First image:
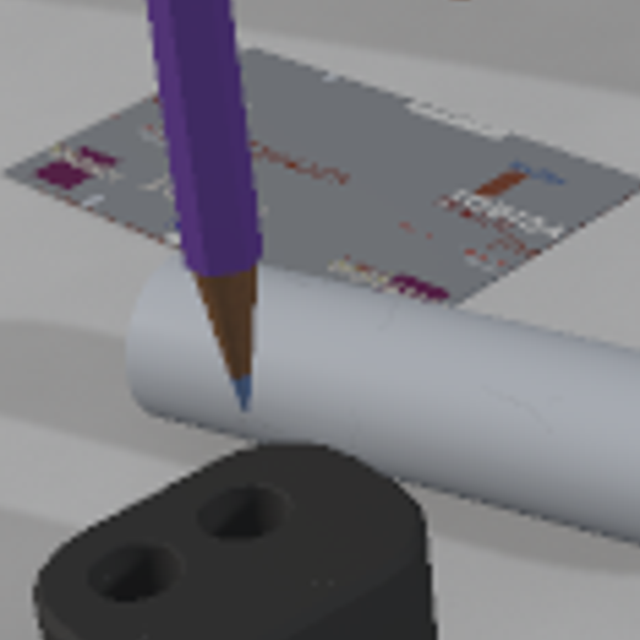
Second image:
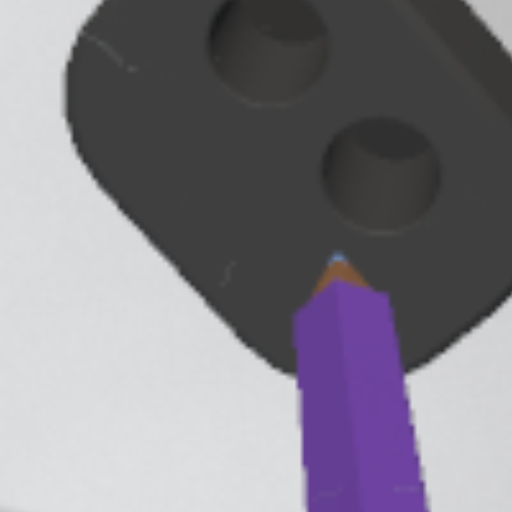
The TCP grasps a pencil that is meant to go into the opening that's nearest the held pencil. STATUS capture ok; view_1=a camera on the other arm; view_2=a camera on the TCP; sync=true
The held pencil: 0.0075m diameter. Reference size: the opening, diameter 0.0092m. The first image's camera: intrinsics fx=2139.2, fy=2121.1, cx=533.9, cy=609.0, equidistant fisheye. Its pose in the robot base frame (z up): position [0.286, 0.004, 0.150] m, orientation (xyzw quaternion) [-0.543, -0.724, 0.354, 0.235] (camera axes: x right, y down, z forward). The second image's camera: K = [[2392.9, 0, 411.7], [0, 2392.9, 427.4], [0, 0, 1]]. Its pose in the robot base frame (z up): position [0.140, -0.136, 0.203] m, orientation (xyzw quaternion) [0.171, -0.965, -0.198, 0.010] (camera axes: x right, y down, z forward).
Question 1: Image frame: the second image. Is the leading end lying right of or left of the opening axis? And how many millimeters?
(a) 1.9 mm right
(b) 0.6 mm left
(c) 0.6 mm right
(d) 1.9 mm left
d
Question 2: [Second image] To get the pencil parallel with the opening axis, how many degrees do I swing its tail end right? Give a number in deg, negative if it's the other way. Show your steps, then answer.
Leading end at x=337, y=258
30 mm back along its center line: x=355, y=406
If it were straight, that would be at x=300, y=413
The difference has a component of 52.7 px right
At about 16.1 px/mm, that's 52.7 / 16.1 = 3.3 mm
Its tail end leans asin(3.3 / 30) = 6° that way, so its leading end points left
So: -6
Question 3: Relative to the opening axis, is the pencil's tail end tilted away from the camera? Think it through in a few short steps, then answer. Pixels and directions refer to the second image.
Leading end at x=337, y=258
30 mm back along its center line: x=355, y=406
If it were straight, that would be at x=300, y=413
The difference has a component of 17.6 px towards the camera
At about 14.84 px/mm, that's 17.6 / 14.84 = 1.2 mm
Its tail end leans asin(1.2 / 30) = 2° that way, so its leading end points away from the camera
So: no
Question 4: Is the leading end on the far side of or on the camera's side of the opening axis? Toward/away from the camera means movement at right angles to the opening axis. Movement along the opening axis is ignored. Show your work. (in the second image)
The second image: leading end at x=337, y=258, opening at x=381, y=176
The first image: leading end at x=245, y=409, opening at x=243, y=511
Let g be the gap along the axis, d the offset away from the second image's camera, and s the offset to the right in the second image
s ≈ -1.9 mm
In the second image it looks 6.6 mm out along the axis: 0.29 g + 0.96 d + 0.02 s = 6.6
In the first image it looks 9.7 mm out along the axis: 0.81 g - 0.22 d + 0.55 s = 9.7
Solving: g = 14.0 mm, d = 2.7 mm
So: far side
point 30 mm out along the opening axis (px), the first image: x=204, y=257
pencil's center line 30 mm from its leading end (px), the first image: x=204, y=120
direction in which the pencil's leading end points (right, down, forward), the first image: [0.06, 0.84, 0.55]
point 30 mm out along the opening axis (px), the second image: x=354, y=305
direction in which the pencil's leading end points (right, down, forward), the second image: [-0.07, -0.37, 0.93]
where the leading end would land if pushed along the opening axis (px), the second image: x=351, y=202
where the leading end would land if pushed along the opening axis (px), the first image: x=263, y=524
